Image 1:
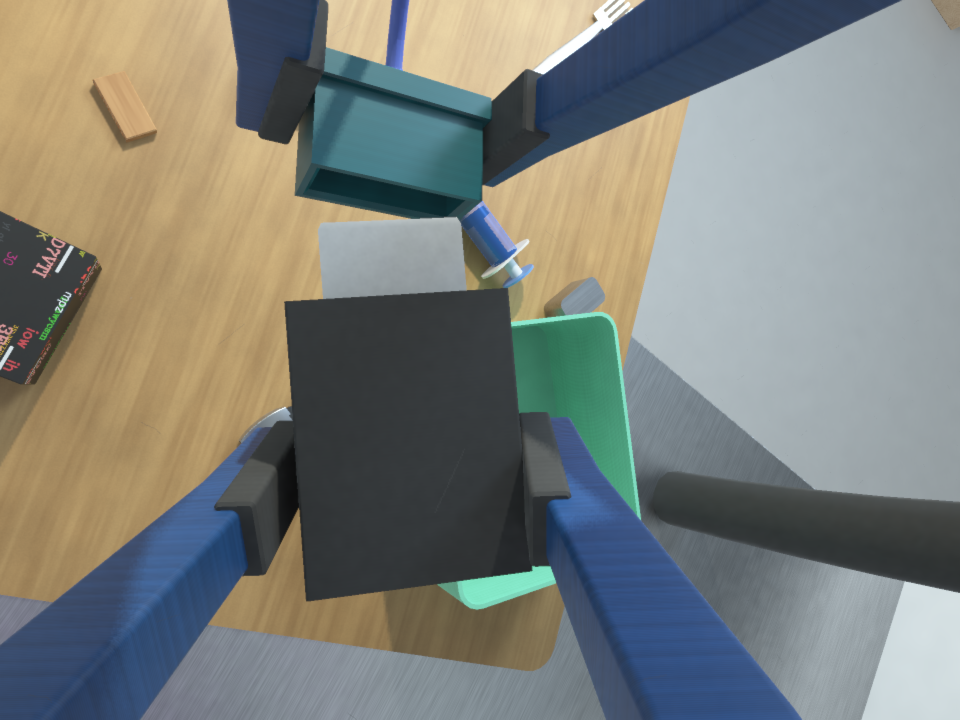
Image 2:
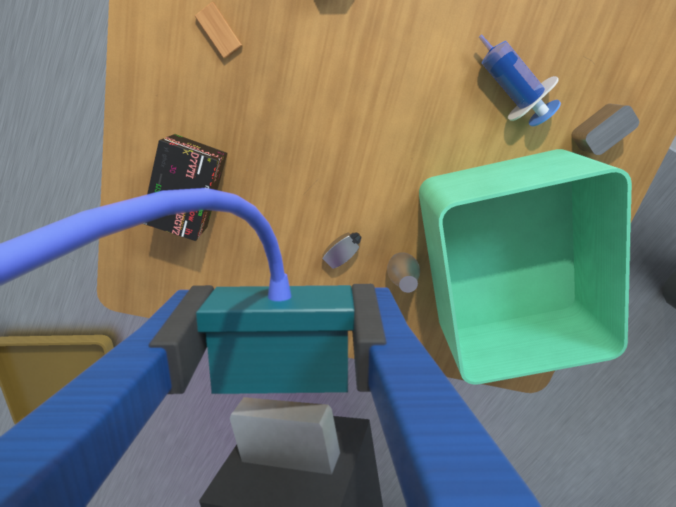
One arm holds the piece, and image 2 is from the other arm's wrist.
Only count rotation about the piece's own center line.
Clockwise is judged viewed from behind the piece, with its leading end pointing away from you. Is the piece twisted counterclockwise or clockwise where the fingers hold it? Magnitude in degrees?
Clockwise, 9°
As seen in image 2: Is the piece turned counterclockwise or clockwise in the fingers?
Counterclockwise
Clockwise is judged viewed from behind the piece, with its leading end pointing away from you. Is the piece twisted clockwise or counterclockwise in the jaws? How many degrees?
Clockwise, 9°
